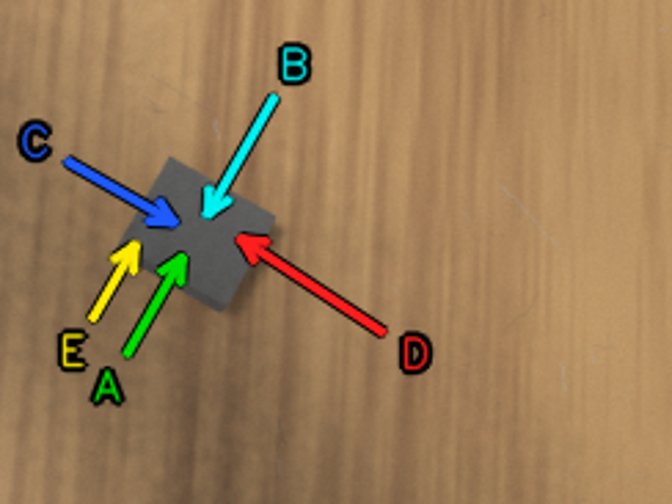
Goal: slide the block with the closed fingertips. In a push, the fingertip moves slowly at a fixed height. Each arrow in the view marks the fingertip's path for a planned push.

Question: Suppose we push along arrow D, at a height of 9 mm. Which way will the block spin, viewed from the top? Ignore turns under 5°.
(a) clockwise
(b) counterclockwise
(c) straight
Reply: b
